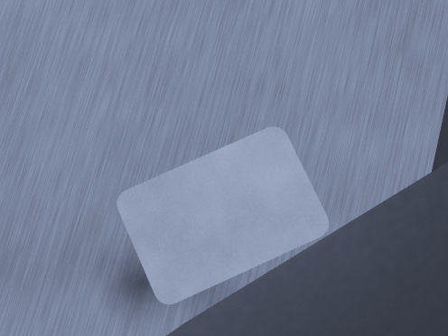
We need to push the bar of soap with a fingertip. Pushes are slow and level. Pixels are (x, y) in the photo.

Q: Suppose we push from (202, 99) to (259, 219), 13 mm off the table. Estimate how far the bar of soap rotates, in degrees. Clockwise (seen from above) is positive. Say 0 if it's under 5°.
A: 39
